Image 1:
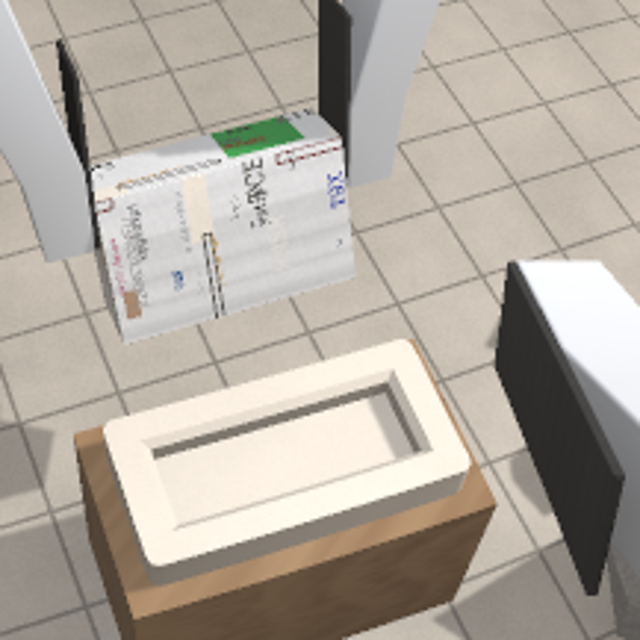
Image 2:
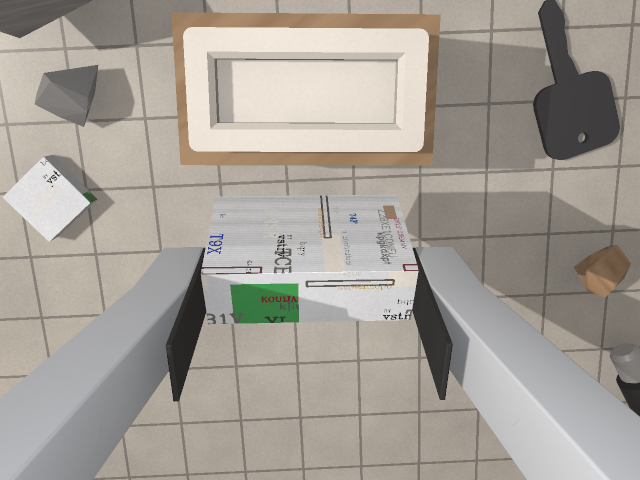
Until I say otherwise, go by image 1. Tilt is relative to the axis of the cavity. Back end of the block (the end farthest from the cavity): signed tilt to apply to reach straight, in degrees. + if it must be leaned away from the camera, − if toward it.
-21°
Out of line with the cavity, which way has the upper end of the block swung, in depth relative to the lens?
Away from the lens
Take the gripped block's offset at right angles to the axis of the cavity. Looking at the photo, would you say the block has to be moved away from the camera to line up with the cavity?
No
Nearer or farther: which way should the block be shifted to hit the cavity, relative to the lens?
Nearer
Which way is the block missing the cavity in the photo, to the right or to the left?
It's missing it to the left.
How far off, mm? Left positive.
13.5 mm
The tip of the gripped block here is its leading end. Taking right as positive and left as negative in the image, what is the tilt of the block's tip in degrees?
11°
